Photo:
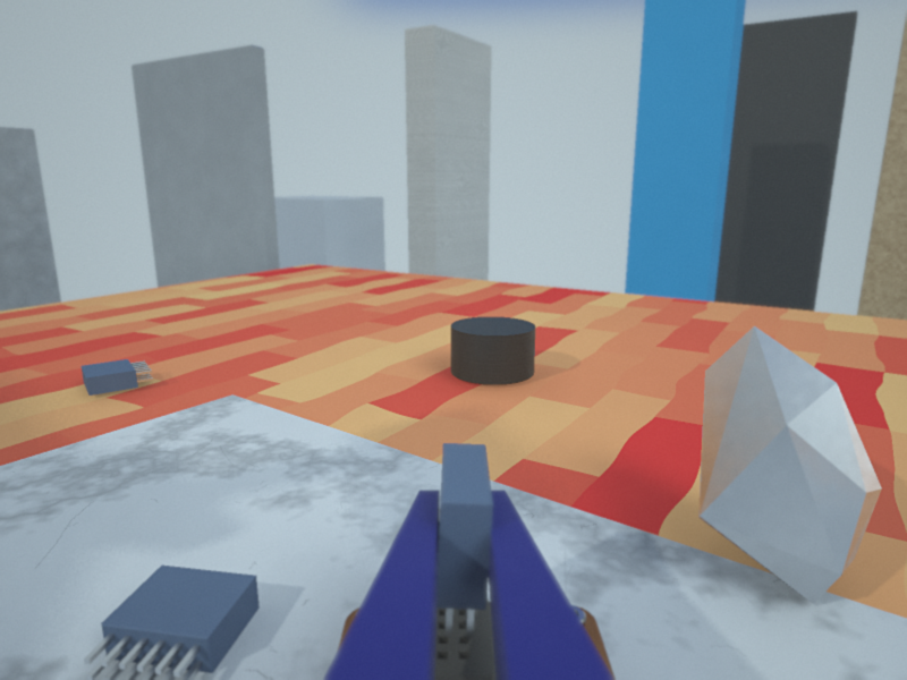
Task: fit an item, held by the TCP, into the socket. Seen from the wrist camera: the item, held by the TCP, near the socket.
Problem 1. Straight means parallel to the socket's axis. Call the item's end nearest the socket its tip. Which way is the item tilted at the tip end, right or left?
Left
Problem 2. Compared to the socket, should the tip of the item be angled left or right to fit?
Right.
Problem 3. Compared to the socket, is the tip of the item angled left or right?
Left.
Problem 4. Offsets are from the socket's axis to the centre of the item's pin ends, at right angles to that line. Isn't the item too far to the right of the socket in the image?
Yes
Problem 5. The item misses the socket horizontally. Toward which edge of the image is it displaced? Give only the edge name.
right
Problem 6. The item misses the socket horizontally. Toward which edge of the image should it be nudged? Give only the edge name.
left
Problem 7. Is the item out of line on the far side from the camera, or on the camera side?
On the far side from the camera, 1 mm.
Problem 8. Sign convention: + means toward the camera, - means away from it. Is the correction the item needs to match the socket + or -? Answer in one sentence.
The correction is +.
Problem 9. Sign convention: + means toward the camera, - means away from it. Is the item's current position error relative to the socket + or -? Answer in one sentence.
The error is -.
